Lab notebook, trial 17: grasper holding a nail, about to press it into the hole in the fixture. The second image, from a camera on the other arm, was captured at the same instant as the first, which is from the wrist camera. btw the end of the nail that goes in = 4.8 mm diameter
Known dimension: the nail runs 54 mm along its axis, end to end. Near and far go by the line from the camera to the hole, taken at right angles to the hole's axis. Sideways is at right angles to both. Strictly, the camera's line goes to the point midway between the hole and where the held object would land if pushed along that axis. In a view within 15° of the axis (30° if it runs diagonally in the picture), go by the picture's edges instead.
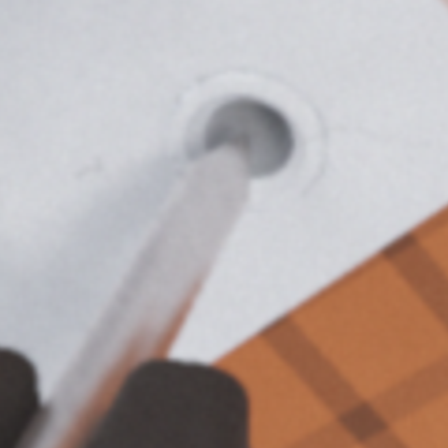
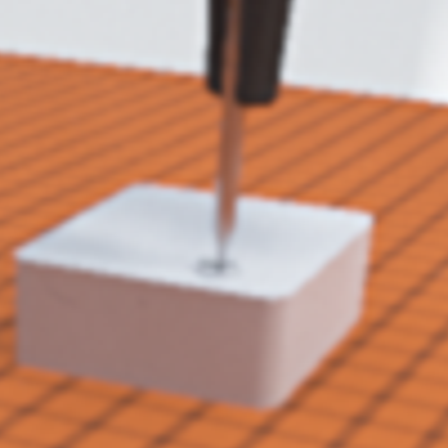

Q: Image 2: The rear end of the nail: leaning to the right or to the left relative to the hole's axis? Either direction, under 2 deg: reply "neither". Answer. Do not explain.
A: neither

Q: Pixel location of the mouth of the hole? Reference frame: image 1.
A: (244, 146)

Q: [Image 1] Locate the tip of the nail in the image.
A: (244, 137)

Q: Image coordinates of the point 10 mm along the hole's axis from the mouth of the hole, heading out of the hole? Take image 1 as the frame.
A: (203, 220)

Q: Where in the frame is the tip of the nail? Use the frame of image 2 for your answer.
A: (221, 262)

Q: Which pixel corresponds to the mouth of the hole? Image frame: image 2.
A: (217, 263)

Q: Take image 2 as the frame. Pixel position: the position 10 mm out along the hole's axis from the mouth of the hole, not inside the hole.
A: (221, 213)

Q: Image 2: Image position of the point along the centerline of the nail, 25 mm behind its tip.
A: (232, 134)

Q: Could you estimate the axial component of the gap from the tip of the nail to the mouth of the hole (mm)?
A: 0 mm

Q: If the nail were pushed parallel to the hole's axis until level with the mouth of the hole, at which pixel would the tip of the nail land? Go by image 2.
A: (221, 263)

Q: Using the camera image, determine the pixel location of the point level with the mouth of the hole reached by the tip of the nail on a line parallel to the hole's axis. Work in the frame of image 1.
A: (244, 136)
